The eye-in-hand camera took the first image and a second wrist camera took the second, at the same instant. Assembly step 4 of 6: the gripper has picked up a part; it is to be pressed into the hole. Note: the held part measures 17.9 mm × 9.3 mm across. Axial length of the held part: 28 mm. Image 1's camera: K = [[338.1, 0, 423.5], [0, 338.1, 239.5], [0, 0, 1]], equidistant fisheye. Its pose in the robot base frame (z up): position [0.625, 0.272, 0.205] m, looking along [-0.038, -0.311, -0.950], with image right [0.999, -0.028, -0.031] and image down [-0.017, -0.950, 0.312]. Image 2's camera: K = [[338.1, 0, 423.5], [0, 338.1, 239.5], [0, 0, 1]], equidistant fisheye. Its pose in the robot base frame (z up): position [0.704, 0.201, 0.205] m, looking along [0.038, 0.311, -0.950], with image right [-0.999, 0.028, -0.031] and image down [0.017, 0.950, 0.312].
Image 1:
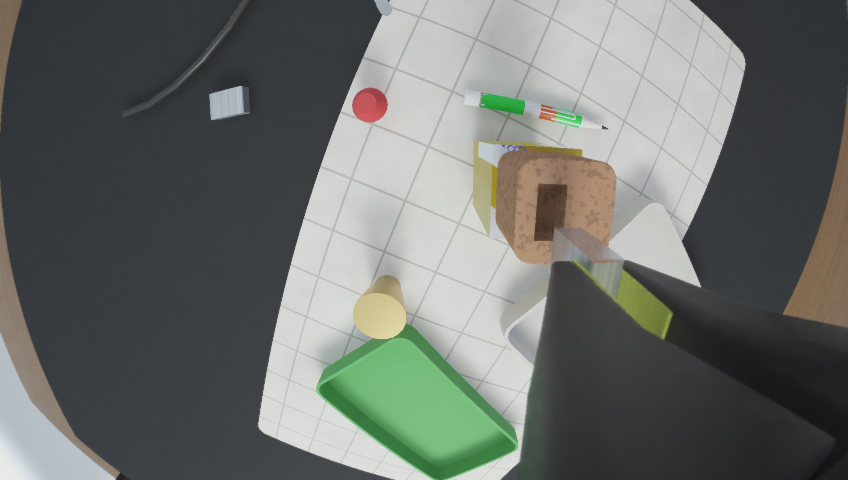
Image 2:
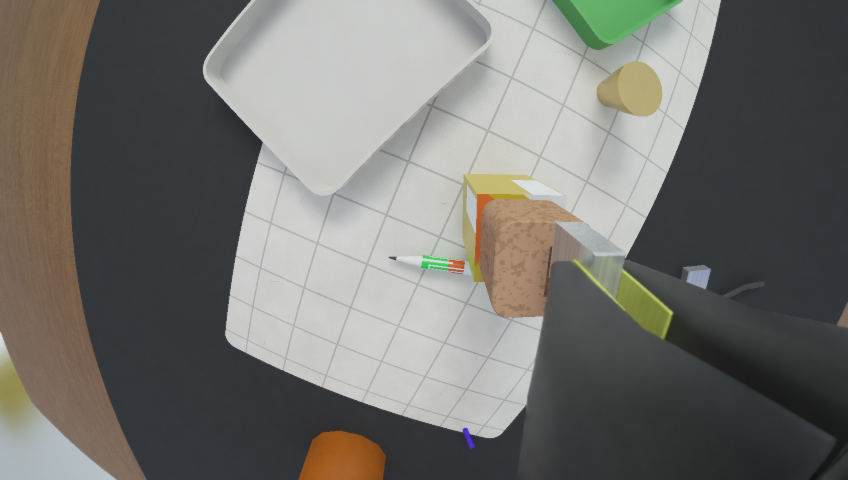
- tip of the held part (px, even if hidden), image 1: (564,254)
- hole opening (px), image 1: (550,213)
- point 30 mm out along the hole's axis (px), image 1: (589,242)
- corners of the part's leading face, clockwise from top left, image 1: (555,228), (579,228), (572,279), (549,279)
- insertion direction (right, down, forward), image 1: [0.03, -0.31, 0.95]
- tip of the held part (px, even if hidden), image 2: (565,249)
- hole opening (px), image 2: (560,272)
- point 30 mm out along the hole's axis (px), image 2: (595,316)
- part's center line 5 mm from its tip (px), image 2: (570,255)
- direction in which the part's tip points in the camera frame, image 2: [0.03, -0.31, 0.95]
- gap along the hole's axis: 0.82 cm
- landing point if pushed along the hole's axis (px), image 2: (556,241)
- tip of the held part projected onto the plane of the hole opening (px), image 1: (555,246)
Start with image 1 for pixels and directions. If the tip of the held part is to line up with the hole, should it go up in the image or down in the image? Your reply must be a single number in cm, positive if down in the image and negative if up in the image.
-1.12
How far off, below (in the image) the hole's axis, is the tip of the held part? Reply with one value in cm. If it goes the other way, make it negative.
1.12
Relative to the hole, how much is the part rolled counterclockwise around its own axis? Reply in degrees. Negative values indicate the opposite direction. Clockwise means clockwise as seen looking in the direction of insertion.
0
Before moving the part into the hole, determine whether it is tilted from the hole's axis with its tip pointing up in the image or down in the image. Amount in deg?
0°
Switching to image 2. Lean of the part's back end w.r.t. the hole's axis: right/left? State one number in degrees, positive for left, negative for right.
0
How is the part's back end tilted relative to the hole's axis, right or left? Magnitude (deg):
0°
